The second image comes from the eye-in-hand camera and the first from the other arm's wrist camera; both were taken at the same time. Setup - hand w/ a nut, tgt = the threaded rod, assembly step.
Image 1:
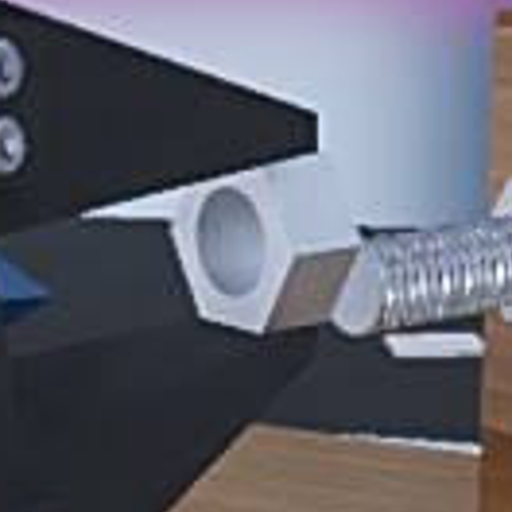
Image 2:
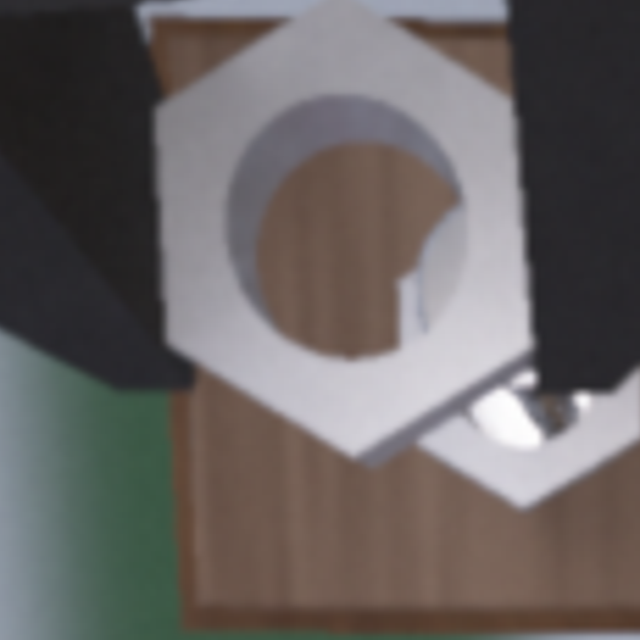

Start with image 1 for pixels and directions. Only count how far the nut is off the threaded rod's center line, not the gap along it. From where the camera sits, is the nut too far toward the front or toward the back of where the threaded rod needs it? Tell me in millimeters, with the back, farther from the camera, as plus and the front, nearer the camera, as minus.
-2.8 mm
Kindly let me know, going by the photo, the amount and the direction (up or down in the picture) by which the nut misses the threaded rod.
Up, 10.1 mm
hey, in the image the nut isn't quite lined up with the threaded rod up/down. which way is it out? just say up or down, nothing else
up
